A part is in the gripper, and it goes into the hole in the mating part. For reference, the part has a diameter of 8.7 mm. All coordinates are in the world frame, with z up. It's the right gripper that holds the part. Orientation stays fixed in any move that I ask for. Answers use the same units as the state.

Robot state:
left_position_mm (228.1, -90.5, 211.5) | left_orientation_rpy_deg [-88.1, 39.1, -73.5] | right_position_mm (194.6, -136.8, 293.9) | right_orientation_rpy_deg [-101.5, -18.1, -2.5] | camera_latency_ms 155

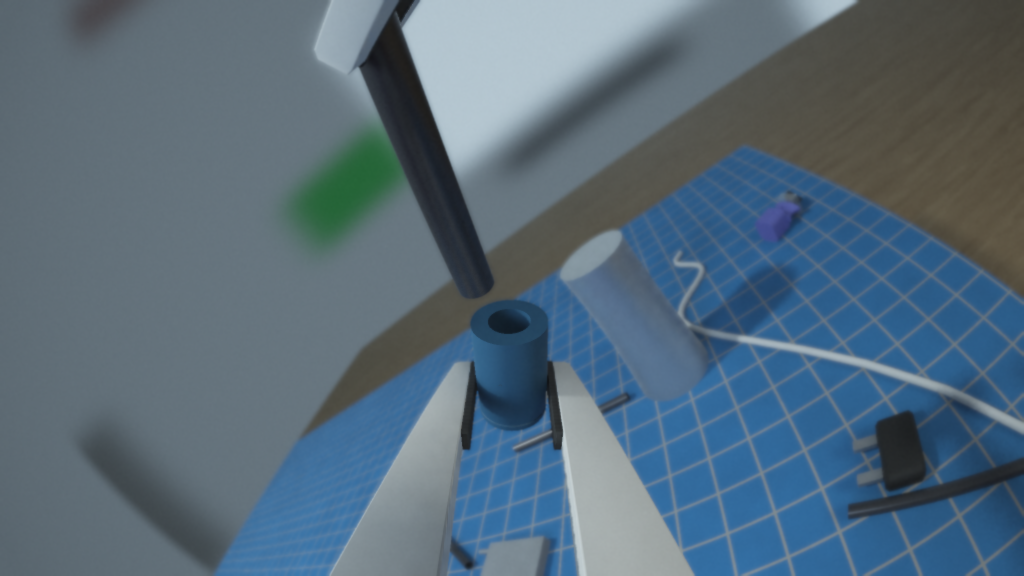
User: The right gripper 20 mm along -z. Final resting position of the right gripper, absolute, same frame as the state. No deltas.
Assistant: (194.6, -136.8, 273.9)
